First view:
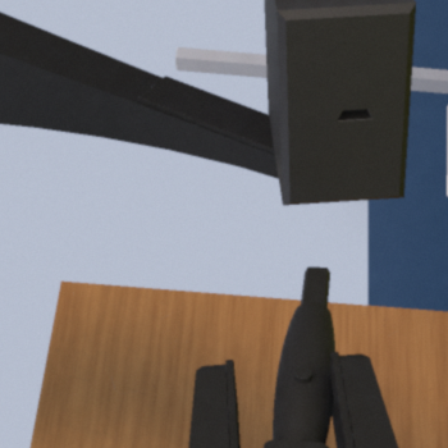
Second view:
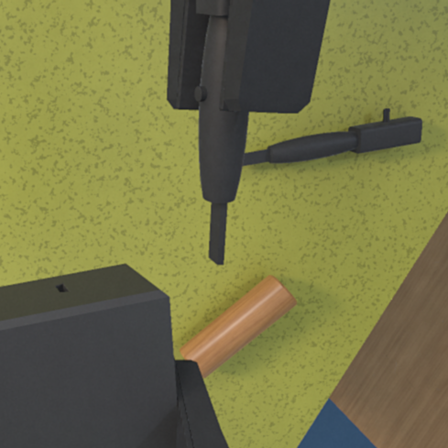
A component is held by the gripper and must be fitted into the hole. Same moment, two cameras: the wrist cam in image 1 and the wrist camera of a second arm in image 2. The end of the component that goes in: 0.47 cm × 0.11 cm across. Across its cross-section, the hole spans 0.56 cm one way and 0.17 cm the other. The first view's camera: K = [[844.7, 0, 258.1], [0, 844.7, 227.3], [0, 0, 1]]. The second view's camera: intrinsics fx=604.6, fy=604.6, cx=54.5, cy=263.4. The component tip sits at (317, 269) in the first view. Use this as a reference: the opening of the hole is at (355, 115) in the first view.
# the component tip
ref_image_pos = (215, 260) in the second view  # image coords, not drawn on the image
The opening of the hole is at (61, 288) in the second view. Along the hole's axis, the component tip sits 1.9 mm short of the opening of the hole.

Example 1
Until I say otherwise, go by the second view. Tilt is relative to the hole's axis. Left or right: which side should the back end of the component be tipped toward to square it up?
Left
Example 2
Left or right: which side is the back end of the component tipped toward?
Right
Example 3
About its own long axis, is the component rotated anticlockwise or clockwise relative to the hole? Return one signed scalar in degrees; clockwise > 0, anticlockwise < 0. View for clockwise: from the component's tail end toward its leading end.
-1
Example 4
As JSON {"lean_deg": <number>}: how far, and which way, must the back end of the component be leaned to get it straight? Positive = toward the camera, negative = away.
{"lean_deg": -9}
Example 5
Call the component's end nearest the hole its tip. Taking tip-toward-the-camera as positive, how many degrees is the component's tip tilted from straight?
-9 degrees
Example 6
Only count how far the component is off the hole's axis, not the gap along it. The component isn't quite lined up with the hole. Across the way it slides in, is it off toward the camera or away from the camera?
away
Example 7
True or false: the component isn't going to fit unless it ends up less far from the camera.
True
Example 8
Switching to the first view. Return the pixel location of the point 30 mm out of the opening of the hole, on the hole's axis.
(389, 211)
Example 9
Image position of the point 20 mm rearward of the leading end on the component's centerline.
(309, 343)
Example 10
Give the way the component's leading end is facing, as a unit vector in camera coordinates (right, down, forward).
[0.12, -0.55, 0.82]
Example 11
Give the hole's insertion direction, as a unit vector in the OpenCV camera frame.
[-0.06, -0.54, 0.84]
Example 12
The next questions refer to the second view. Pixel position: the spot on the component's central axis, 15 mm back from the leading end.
(219, 186)
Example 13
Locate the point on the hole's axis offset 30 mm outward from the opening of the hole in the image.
(42, 131)
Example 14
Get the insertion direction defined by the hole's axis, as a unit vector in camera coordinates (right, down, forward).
[0.12, 0.95, 0.28]
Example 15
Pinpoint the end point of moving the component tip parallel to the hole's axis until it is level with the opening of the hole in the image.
(215, 270)
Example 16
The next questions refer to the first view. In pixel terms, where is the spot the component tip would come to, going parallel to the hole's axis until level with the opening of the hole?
(316, 263)
